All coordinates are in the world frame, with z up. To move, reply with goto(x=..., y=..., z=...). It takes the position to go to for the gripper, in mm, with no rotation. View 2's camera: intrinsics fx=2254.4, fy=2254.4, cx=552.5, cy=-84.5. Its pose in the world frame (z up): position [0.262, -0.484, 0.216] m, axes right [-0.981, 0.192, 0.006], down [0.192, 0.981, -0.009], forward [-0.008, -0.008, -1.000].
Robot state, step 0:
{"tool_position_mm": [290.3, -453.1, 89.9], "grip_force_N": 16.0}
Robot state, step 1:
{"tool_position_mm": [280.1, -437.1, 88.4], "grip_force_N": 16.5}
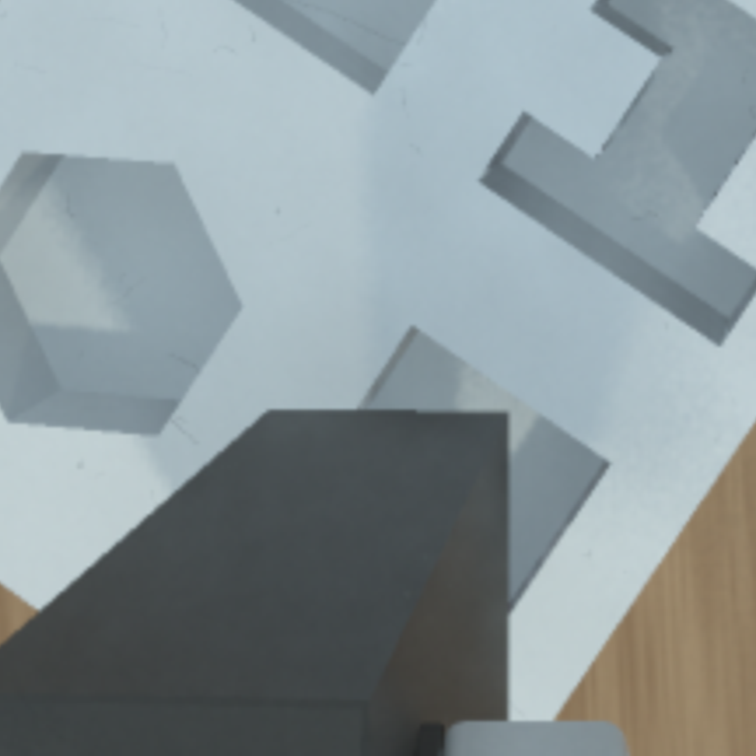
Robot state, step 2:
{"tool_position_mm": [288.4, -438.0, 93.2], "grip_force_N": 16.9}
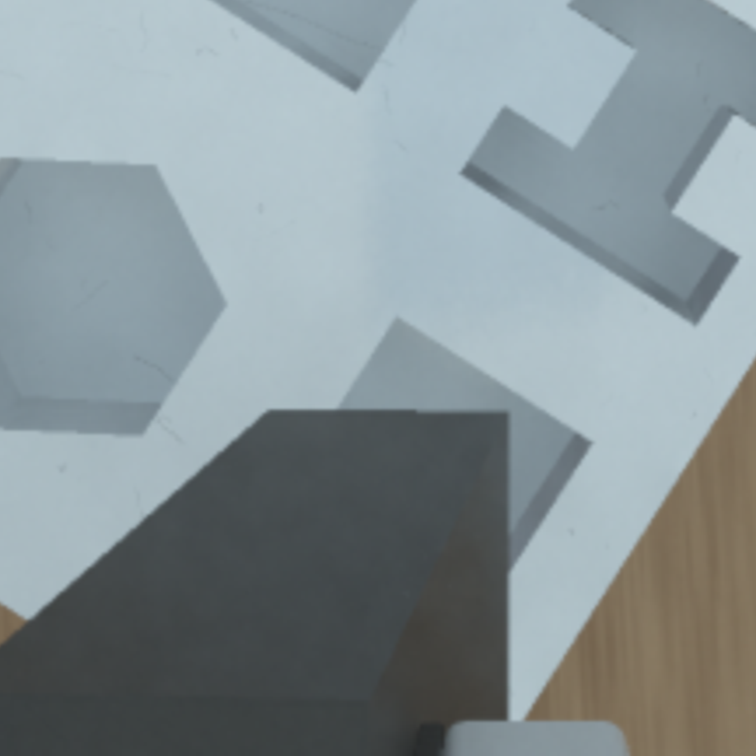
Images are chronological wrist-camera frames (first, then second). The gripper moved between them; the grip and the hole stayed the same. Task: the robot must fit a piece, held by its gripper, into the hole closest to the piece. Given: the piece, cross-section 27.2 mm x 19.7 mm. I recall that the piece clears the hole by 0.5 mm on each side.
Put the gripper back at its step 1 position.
goto(x=280.1, y=-437.1, z=88.4)
